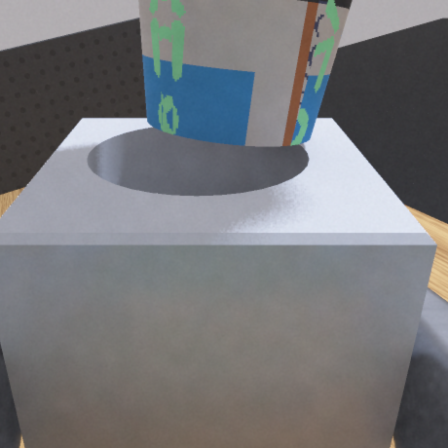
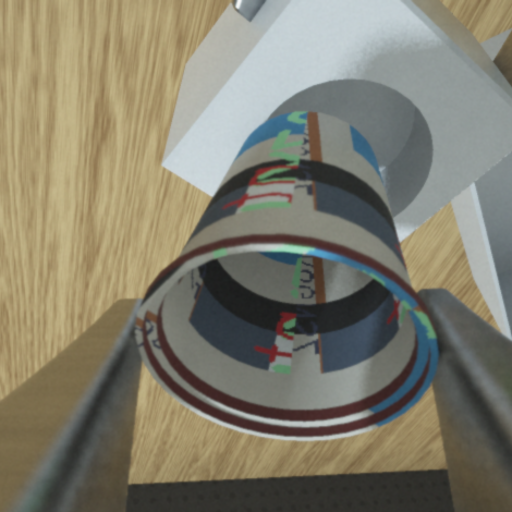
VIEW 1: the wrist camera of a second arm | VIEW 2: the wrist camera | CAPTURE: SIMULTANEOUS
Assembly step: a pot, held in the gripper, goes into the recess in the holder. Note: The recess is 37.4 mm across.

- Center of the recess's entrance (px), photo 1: [198, 153]
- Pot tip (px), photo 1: [228, 126]
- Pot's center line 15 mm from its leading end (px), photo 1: [238, 36]
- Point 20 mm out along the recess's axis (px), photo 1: [197, 27]
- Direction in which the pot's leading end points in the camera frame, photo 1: [-0.09, 0.92, 0.38]
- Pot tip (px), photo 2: [306, 176]
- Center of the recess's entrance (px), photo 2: [341, 165]
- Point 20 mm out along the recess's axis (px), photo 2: [353, 225]
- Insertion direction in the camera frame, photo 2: [-0.02, -0.66, 0.75]
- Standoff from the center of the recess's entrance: 3 mm
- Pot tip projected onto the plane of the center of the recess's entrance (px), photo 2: [305, 168]
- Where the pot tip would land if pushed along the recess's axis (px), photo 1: [228, 143]
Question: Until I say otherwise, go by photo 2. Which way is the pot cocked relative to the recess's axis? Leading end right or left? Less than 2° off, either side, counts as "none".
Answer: Right
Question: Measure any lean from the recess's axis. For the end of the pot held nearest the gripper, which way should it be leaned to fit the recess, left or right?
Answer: right
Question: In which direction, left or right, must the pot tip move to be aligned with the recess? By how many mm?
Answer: Right, 7 mm
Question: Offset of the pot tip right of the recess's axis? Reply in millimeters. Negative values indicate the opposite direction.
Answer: -7
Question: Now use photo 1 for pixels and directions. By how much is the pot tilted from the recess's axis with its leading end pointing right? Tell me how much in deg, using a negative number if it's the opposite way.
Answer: -5
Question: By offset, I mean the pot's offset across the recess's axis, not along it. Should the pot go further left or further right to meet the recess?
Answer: left
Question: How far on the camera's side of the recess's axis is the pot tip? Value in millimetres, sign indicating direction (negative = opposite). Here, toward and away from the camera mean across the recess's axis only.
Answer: -5
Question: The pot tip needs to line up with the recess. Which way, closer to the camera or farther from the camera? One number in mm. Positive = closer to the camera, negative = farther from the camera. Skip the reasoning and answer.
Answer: 5
